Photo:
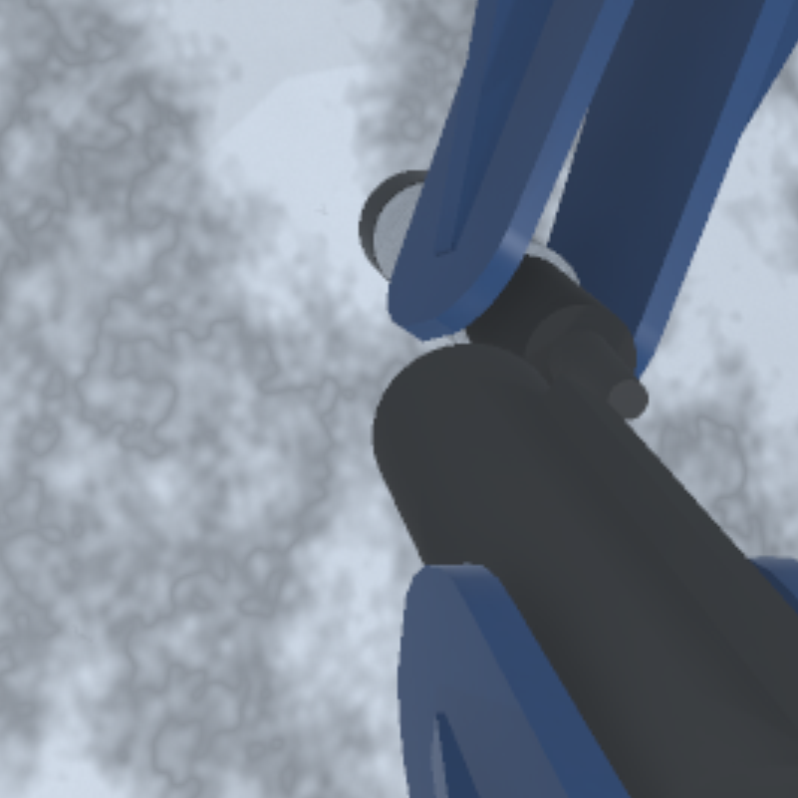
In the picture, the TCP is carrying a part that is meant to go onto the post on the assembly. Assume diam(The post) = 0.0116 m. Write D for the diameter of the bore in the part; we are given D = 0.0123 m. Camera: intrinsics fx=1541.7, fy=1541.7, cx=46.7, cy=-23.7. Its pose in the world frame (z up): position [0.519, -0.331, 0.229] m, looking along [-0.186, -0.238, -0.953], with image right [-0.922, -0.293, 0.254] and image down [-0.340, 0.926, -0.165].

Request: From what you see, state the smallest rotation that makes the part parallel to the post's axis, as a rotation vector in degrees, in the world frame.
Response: [4, -3, 1]

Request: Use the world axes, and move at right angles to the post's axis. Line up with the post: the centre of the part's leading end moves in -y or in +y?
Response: -y

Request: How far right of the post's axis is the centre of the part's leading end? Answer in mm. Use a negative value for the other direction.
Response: -16.2

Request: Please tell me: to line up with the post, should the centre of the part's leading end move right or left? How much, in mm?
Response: Right, 16.2 mm

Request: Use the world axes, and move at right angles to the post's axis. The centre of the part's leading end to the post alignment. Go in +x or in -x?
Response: -x

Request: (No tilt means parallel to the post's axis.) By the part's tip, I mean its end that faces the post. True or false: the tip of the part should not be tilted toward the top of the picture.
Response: True

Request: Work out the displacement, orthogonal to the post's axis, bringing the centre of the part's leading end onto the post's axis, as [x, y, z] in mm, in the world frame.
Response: [-15.2, -4.8, 3.0]
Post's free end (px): [628, 400]
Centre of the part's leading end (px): [465, 432]
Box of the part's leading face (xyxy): [371, 341, 560, 521]
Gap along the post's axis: 6.7 mm
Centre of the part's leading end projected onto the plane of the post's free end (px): [438, 401]
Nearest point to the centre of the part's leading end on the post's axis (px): [666, 430]
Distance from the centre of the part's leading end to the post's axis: 16.2 mm
